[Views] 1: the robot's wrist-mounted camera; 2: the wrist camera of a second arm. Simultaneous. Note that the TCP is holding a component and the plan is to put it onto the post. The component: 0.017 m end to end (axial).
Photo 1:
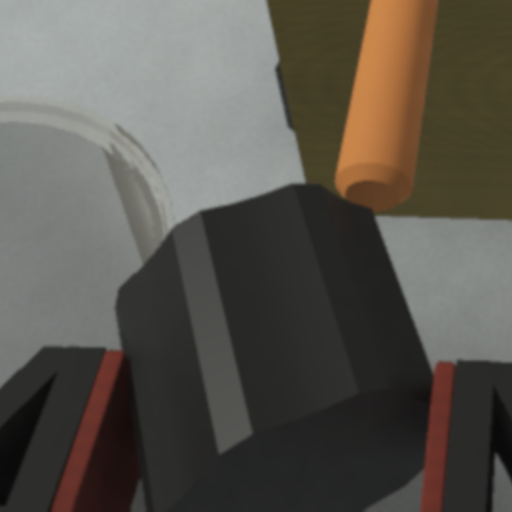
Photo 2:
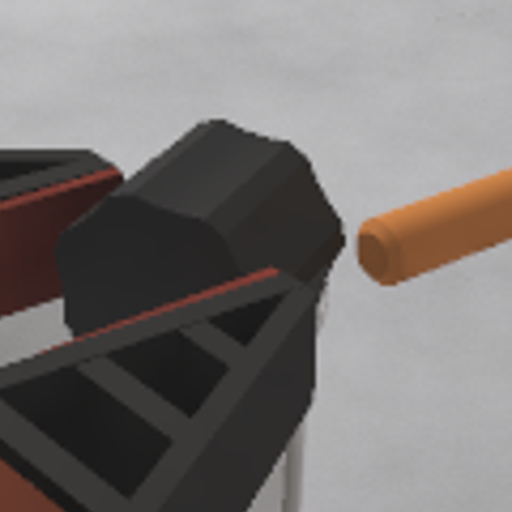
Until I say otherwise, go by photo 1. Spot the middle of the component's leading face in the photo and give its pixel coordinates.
(252, 267)
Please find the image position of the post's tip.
(372, 195)
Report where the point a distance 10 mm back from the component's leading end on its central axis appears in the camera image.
(283, 388)
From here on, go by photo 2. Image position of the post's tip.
(371, 255)
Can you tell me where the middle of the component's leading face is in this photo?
(245, 219)
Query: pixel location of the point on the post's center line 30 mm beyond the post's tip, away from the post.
(96, 358)
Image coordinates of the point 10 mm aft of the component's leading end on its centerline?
(194, 267)
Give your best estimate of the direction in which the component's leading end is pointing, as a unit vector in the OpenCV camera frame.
[0.30, -0.43, 0.85]
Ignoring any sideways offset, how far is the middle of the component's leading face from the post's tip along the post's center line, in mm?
8.6 mm
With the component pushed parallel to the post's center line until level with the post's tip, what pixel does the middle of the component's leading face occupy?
(319, 194)
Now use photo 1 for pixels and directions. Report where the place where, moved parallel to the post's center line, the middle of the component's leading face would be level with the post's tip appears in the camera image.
(276, 171)
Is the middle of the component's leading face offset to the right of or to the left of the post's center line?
Left
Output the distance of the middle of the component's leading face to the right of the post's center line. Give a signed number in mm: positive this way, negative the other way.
-8.3
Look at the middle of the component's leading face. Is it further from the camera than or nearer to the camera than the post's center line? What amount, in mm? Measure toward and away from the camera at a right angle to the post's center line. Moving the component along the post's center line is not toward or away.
1.3 mm nearer
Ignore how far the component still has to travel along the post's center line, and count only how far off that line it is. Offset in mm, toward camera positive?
1.3 mm
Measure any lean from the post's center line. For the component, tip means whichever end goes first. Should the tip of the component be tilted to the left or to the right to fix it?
The tip should be tilted to the right.
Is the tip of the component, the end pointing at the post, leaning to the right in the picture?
No
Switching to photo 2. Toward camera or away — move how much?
4.6 mm toward the camera.
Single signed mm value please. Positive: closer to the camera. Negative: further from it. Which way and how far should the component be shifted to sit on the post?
4.6
